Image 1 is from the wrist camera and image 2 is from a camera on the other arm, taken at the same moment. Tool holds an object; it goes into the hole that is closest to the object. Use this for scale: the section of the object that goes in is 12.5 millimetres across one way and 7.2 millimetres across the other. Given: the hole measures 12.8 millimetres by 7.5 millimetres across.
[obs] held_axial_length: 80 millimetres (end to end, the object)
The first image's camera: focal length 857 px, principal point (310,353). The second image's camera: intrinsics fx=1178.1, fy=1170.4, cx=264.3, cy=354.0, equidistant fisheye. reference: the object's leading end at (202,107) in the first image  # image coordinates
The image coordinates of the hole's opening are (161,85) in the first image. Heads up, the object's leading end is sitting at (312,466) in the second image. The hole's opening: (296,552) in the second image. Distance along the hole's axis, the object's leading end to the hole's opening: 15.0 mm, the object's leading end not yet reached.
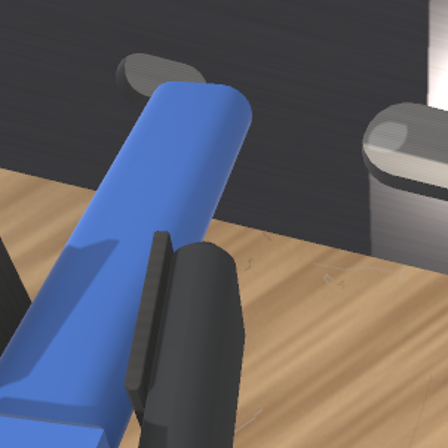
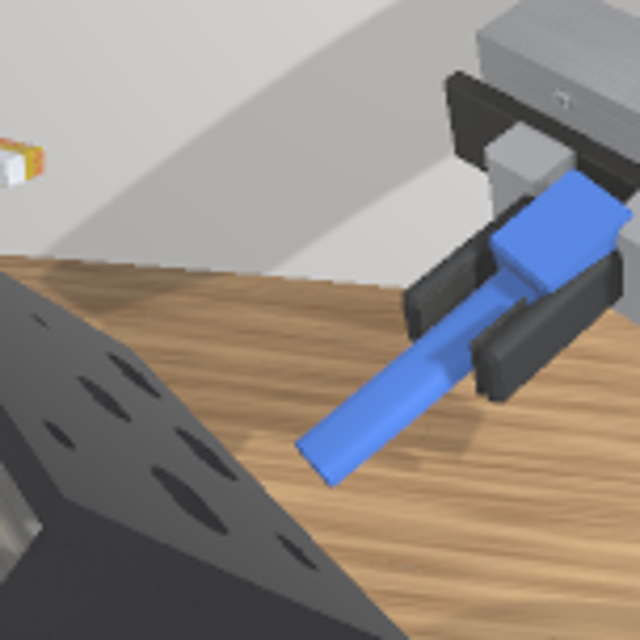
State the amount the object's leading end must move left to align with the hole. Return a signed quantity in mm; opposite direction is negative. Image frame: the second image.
-7.8

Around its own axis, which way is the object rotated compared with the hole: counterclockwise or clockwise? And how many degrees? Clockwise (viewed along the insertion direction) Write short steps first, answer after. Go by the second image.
Across its tip, its midline runs from (296,448) to (328,485)
Matched to the hole, that would run from (298,451) to (325,482)
So it's rolled about 13° counterclockwise
So: Counterclockwise, 13°

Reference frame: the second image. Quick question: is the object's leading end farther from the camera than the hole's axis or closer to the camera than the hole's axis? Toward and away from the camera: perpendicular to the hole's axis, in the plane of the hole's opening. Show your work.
The second image: tip at (312,466), hole at (296,552)
The first image: tip at (202,107), hole at (161,85)
Let g be the gap along the axis, d the offset away from the second image's camera, and s the offset to the right in the second image
s ≈ -7.8 mm
In the second image it looks 15.2 mm out along the axis: 0.98 g + 0.19 d = 15.2
In the first image it looks 5.3 mm across the axis (right is positive): 0.94 d - 0.35 s = 5.3
Solving: g = 15.0 mm, d = 2.7 mm
So: Farther

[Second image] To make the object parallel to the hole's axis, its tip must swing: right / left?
Right

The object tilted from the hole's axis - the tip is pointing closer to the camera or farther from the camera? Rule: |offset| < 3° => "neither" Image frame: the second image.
Closer
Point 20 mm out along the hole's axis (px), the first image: (128,132)
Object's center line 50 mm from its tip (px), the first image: (48,422)
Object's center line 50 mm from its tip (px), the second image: (503,305)
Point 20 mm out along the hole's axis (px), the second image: (358,471)
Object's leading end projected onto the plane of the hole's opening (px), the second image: (266,526)
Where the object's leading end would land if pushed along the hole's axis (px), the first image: (220,74)

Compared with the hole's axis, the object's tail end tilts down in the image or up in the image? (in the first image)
Down

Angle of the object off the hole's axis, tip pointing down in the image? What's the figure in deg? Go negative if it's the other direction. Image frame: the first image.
-14

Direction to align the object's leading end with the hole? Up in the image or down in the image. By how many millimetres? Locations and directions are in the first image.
Down, 1.6 mm
